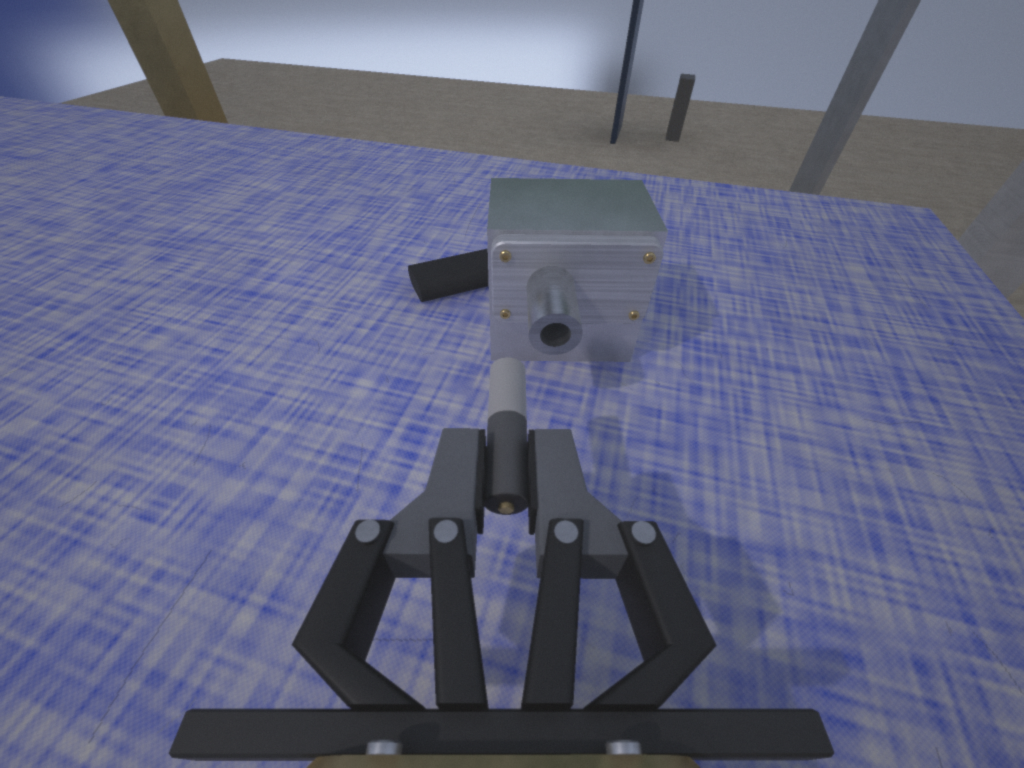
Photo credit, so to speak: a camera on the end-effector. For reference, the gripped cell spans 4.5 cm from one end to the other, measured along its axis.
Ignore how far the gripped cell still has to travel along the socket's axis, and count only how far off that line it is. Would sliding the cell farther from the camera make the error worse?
No
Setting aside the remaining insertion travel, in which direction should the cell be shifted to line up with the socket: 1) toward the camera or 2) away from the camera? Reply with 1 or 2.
2
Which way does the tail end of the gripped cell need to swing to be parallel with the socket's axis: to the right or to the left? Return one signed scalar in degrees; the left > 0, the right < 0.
0
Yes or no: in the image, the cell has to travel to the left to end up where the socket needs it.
No
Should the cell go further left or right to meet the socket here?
right
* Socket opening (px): [555, 335]
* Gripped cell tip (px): [507, 369]
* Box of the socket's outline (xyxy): [540, 322, 571, 346]
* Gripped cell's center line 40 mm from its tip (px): [506, 489]
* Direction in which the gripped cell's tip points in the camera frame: [0.00, -0.73, 0.69]
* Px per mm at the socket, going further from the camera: 2.2
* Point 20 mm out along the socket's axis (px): [559, 375]
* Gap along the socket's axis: 26.0 mm
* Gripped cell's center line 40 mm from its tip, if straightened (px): [506, 489]
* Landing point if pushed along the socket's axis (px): [508, 315]
